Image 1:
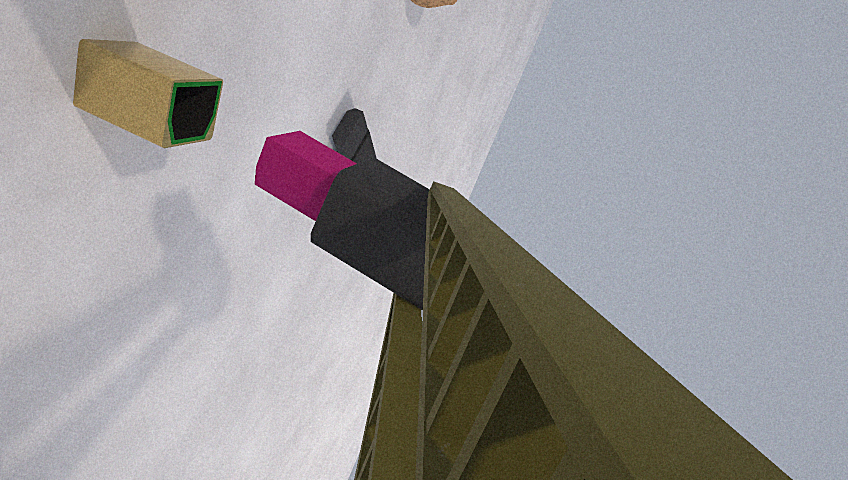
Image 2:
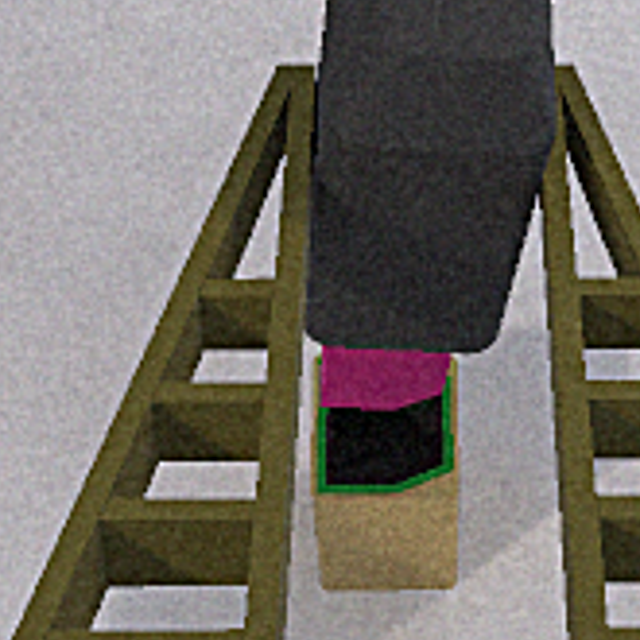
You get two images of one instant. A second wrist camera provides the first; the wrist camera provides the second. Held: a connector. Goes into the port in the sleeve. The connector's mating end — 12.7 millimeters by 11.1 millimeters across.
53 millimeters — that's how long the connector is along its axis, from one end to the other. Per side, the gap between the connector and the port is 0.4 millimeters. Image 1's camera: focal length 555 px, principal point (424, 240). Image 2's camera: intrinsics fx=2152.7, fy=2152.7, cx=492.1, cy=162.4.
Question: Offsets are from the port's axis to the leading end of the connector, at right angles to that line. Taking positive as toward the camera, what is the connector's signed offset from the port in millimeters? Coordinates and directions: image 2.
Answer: +4.1 mm

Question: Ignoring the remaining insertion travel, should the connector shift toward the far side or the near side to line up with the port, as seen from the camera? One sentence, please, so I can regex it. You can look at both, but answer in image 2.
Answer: It should shift toward the far side.

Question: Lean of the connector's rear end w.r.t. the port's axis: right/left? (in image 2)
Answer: Right

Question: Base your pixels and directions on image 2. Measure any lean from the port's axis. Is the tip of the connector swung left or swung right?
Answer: It's swung left.

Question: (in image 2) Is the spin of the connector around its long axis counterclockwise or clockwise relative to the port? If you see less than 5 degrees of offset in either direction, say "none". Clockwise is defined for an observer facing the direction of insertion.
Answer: none
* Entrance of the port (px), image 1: (193, 112)
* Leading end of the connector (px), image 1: (274, 156)
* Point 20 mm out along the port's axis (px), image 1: (271, 147)
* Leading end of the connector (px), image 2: (381, 348)
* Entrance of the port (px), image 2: (384, 424)
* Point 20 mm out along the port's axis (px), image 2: (381, 327)
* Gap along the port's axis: 2.33 cm
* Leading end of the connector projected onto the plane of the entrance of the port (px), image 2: (386, 460)
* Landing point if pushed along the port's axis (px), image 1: (180, 114)
